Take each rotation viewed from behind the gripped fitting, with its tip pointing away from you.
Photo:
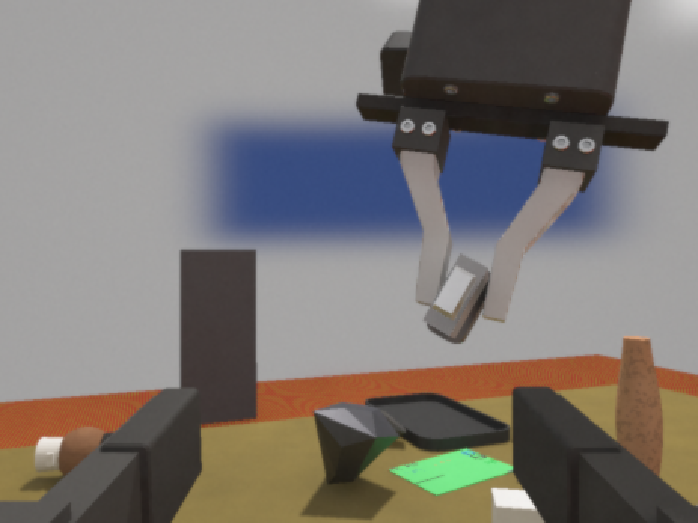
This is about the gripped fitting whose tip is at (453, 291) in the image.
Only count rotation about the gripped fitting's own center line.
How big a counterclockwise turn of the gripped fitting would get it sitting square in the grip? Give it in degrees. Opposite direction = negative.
-17.8
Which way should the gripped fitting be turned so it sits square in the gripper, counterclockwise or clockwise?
Clockwise
